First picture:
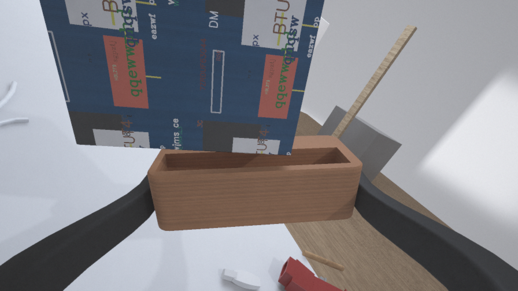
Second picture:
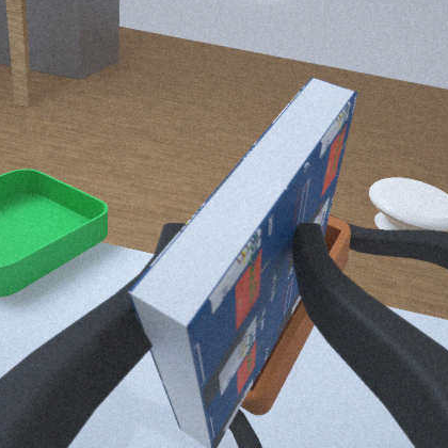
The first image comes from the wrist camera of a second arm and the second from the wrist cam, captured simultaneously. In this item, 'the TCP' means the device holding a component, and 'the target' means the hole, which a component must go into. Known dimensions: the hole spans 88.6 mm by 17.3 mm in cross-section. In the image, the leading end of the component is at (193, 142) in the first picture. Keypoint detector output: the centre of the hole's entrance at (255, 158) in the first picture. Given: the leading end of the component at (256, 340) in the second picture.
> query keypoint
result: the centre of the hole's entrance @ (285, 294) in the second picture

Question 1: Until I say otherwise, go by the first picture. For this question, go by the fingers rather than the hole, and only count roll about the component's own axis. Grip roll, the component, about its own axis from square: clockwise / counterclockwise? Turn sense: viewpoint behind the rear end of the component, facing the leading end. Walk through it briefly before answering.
Across its leading end, its midline runs from (87, 136) to (286, 147)
Square in the fingers, that would run from (75, 166) to (266, 127)
So it's rolled about 31° clockwise
=> Clockwise
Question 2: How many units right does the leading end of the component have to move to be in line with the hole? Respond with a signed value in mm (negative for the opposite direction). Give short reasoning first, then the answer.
Leading end at (193, 142), hole at (255, 158)
Gap along the axis ≈ 10.2 mm
Pushed straight in, it lands at (195, 162)
Its miss has a component of 59.8 px left
Scale that way ≈ 2.13 px/mm
Offset = 59.8 / 2.13 = 28.1 mm
=> 28.1
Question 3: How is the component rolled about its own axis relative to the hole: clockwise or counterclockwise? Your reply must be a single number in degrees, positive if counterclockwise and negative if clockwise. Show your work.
Across its leading end, its midline runs from (87, 136) to (286, 147)
Matched to the hole, that would run from (88, 135) to (286, 148)
So it's rolled about 1° counterclockwise
=> 1
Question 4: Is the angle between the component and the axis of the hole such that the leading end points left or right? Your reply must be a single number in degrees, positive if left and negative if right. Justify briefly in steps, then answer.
Leading end at (193, 142)
50 mm back along its center line: (192, 17)
If it were straight, that would be at (178, 16)
The difference has a component of 15.8 px right
At about 2.88 px/mm, that's 15.8 / 2.88 = 5.5 mm
Its rear end leans asin(5.5 / 50) = 6° that way, so its leading end points left
=> 6
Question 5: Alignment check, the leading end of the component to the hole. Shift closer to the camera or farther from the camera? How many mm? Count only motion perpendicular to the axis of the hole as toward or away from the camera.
0.4 mm farther
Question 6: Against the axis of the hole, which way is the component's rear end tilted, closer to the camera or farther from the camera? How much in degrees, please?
5° closer
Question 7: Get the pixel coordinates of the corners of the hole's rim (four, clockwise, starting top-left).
(165, 153), (336, 147), (351, 162), (155, 171)
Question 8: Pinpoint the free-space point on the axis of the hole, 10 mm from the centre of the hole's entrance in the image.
(255, 139)
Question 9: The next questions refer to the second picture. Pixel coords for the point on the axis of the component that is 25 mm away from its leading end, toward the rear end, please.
(257, 313)
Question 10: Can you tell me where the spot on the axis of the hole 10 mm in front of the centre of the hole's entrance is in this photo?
(284, 284)
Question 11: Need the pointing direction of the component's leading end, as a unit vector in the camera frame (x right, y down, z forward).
[-0.02, 0.67, 0.74]
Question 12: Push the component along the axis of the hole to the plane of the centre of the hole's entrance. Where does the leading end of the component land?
(258, 348)
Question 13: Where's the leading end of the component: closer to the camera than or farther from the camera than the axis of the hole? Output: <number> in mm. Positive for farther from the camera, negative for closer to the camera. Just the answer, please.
-22.5
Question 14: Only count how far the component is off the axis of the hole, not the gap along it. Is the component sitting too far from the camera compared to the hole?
No
